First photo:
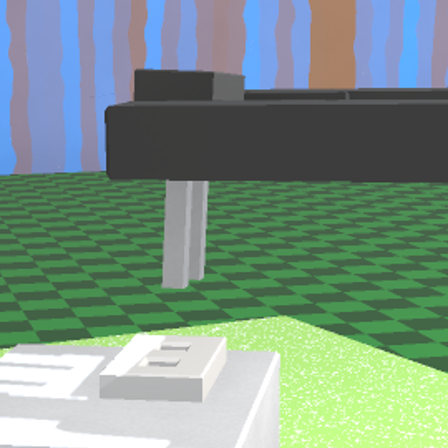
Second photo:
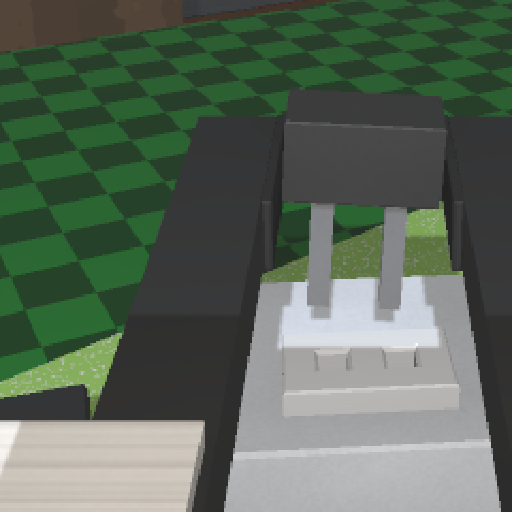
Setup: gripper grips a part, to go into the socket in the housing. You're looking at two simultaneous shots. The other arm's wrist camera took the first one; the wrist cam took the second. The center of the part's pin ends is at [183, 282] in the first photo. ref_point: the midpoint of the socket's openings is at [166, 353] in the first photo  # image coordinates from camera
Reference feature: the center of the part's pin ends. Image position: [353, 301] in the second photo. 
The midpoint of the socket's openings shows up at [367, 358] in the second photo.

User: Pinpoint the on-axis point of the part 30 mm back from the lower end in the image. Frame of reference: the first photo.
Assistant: [191, 106]
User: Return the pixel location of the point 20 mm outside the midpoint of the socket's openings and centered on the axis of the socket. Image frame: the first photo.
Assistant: [164, 242]
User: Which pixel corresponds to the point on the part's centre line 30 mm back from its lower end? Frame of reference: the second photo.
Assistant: [363, 140]
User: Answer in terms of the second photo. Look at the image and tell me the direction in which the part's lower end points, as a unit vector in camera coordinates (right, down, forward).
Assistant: [-0.06, 0.95, 0.31]
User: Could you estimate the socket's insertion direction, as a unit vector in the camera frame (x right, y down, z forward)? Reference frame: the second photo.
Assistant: [0.00, 0.96, 0.27]
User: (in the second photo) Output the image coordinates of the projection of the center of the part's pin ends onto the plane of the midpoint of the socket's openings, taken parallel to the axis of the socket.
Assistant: [353, 371]
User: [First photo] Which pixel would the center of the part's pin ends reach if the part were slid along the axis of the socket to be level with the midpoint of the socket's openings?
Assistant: [184, 357]
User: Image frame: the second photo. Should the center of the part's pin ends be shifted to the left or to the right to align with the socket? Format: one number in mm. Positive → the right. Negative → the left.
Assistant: 2
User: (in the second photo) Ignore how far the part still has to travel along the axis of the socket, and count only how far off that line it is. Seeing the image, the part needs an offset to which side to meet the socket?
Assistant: The right
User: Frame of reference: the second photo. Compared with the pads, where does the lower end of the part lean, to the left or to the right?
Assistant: Left
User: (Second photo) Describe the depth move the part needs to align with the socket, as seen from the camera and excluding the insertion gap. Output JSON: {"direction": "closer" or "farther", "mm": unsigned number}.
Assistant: {"direction": "farther", "mm": 4}
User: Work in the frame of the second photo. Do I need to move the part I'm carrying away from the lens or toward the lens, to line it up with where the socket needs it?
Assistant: I need to move it away from the lens.
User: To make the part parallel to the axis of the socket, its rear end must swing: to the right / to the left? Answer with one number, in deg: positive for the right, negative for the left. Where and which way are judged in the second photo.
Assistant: -3.2
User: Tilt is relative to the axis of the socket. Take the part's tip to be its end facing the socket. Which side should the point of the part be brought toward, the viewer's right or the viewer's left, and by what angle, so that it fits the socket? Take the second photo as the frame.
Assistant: The viewer's right, 3.2°
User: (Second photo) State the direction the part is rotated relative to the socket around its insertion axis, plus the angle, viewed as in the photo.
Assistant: clockwise, 4.5°
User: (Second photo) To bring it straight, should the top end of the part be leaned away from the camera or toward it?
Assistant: Lean it 2.3 degrees away from the camera.
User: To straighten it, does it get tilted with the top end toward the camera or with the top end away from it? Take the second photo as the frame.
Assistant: Top away
